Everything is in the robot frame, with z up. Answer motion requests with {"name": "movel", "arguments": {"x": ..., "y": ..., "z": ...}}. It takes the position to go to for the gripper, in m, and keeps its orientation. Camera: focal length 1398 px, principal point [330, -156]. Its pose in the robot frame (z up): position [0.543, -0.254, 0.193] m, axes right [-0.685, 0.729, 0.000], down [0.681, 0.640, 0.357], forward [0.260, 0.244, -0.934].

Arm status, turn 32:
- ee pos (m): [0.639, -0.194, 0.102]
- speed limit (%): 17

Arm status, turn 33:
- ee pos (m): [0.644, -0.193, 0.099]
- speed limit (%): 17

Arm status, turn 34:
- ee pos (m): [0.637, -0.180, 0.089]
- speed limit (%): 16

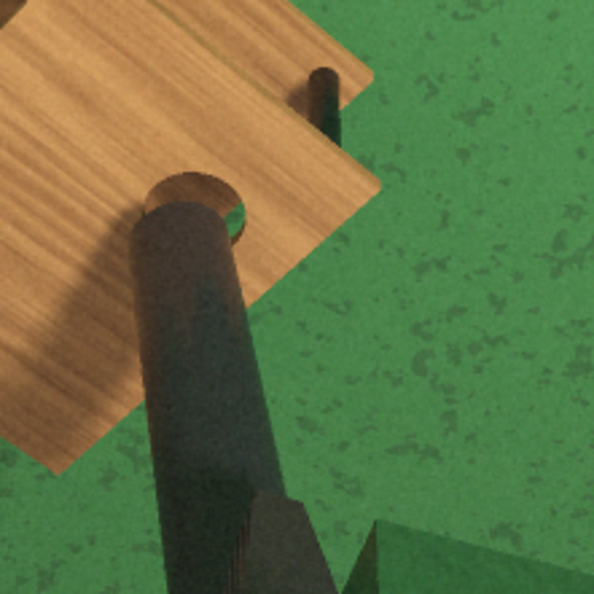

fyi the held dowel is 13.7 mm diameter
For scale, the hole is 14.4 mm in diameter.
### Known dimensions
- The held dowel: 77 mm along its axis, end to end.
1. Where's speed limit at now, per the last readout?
16%
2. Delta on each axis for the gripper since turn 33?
[-0.007, 0.013, -0.010]
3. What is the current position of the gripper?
[0.637, -0.180, 0.089]
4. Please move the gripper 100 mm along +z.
{"name": "movel", "arguments": {"x": 0.637, "y": -0.180, "z": 0.189}}
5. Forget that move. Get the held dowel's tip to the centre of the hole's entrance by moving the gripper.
{"name": "movel", "arguments": {"x": 0.636, "y": -0.179, "z": 0.084}}
